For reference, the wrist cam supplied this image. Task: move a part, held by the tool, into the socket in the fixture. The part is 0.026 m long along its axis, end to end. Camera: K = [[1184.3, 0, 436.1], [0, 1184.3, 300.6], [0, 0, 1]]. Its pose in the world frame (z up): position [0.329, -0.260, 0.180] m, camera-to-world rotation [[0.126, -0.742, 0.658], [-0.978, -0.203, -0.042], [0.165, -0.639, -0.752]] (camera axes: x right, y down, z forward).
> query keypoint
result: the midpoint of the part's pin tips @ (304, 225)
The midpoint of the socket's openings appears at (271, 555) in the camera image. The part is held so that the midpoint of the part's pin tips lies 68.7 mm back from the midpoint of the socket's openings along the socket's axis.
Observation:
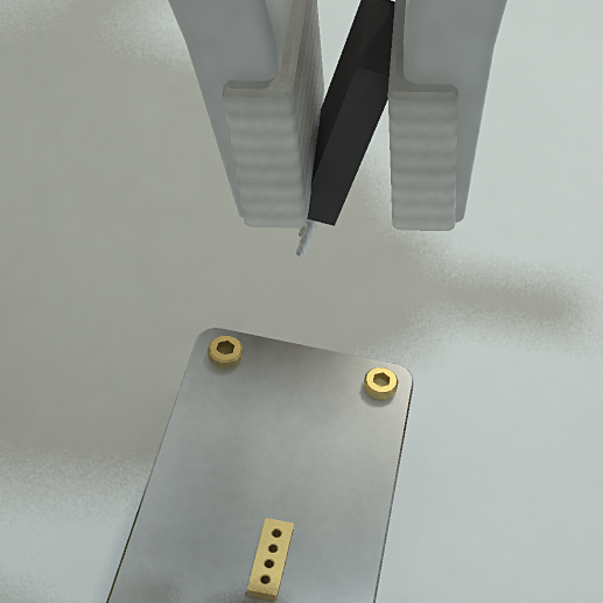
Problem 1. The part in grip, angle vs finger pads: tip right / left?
left

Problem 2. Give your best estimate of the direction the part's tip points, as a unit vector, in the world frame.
[-0.01, 0.18, -0.98]

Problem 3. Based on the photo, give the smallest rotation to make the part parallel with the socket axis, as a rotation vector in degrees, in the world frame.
[-10, -1, 0]

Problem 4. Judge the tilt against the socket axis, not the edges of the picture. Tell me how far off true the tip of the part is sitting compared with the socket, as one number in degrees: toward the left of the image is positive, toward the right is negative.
10°

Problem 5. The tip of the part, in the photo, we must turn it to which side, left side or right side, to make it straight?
right

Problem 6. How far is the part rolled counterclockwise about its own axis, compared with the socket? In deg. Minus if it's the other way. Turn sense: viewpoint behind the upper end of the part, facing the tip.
6

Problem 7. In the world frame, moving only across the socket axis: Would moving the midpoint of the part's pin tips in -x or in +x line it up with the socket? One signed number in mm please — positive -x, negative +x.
1.3

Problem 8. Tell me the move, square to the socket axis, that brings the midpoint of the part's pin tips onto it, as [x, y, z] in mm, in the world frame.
[-1.3, -1.0, 0.0]

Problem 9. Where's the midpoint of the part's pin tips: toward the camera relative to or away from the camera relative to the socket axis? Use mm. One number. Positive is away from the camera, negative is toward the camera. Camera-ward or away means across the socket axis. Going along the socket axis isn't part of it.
1.4

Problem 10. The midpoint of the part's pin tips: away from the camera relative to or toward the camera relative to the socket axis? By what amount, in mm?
away, 1.4 mm
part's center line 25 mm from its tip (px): (376, 41)
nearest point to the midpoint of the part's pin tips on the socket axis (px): (311, 236)
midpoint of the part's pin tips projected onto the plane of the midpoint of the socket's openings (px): (266, 546)
